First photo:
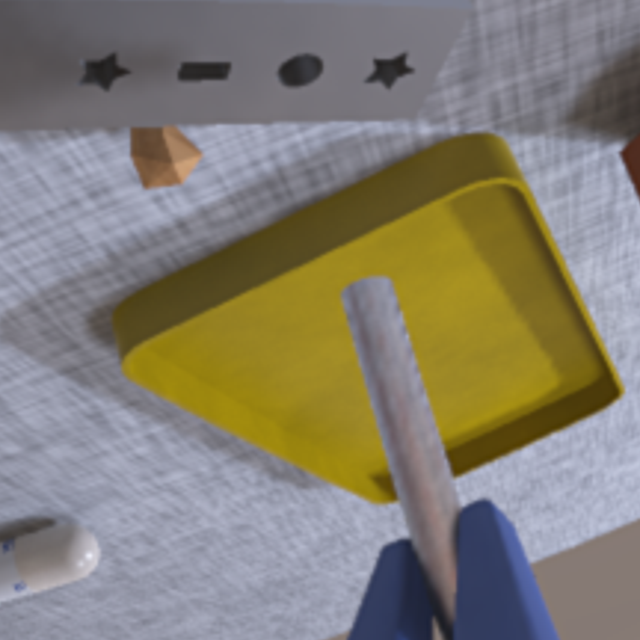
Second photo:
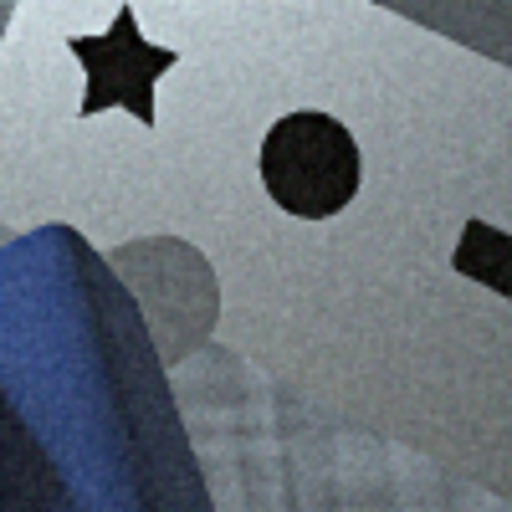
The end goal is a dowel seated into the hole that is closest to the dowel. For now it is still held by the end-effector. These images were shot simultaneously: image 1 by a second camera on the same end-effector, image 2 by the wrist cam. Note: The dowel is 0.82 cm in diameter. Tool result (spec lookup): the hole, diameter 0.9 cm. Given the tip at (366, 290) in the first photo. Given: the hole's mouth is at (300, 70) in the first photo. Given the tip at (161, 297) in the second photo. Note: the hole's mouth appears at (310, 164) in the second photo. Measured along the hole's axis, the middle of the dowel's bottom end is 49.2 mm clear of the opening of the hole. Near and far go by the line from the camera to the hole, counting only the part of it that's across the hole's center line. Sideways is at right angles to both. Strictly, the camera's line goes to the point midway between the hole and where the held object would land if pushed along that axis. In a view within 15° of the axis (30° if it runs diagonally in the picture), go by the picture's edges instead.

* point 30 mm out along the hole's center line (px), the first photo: (347, 200)
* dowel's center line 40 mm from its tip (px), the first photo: (439, 535)
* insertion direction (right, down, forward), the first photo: [-0.35, -0.77, 0.53]
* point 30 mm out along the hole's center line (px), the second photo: (208, 204)
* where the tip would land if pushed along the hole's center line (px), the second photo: (338, 212)
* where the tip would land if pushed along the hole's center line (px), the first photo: (285, 61)
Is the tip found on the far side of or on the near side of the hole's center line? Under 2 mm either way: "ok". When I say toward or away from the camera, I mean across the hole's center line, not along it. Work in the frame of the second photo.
ok
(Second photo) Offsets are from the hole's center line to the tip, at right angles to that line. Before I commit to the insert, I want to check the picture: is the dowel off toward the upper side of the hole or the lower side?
It's off toward the lower side in the picture.
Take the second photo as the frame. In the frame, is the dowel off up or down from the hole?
down
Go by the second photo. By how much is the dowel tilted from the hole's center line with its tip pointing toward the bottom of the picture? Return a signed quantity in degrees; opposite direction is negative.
0.3
